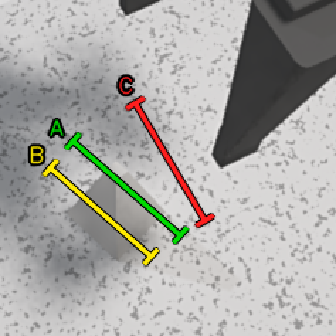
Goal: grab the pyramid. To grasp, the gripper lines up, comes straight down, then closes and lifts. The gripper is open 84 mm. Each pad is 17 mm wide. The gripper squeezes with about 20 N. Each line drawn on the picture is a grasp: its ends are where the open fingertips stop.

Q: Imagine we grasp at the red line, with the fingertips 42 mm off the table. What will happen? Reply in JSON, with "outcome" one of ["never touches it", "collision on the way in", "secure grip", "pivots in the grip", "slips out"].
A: {"outcome": "never touches it"}
